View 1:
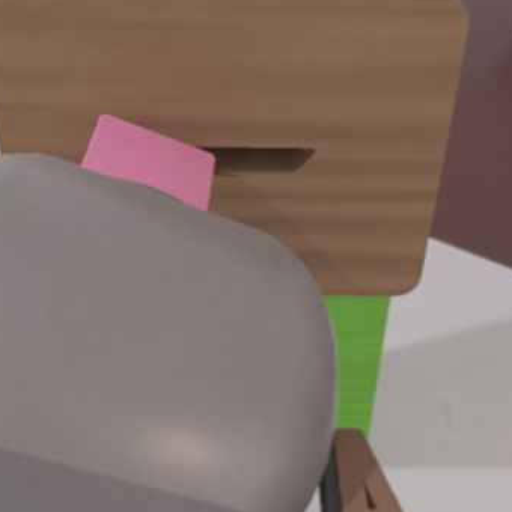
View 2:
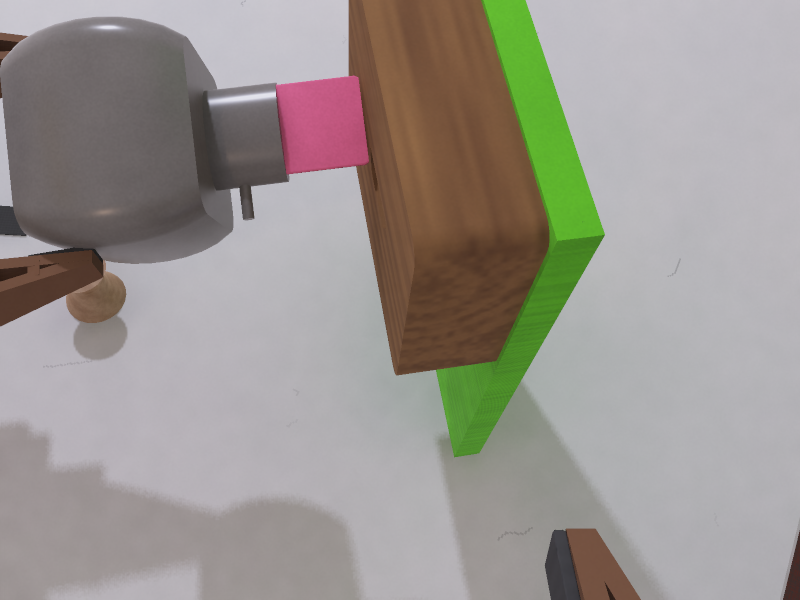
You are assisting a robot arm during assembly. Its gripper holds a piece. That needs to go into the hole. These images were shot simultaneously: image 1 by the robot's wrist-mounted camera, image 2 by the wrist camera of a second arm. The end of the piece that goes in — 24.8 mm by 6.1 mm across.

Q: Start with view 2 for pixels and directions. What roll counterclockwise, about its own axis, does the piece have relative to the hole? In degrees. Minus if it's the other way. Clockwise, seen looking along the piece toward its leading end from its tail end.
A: -22
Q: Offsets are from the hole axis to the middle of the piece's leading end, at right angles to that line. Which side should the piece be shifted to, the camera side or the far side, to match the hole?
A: The camera side, 9.0 mm.
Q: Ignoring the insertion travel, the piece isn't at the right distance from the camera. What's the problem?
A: It's too far from the camera.
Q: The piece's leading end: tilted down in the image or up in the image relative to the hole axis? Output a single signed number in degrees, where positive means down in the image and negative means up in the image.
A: -1
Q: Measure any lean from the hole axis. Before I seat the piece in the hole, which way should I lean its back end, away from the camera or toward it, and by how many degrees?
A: Toward the camera, by 6 degrees.
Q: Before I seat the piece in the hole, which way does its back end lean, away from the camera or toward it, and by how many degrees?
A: Away from the camera, by 6 degrees.
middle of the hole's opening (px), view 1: (254, 162)
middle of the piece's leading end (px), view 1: (155, 145)
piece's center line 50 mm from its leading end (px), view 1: (108, 324)
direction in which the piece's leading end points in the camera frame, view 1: [0.03, -0.63, 0.78]
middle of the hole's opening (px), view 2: (377, 192)
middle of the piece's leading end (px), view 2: (364, 122)
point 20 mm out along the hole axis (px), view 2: (302, 201)
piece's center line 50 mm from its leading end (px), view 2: (181, 144)
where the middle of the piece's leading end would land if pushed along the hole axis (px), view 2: (366, 122)
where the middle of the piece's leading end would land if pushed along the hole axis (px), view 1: (155, 143)
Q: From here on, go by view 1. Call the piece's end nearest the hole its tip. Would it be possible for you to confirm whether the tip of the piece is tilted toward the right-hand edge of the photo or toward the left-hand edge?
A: It is tilted toward the right-hand edge.
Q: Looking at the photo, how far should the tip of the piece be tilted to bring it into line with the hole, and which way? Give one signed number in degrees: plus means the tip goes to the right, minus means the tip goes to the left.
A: -2°
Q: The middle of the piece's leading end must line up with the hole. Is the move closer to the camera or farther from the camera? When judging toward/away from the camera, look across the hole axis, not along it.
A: farther
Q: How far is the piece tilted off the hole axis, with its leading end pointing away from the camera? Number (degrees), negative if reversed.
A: -6
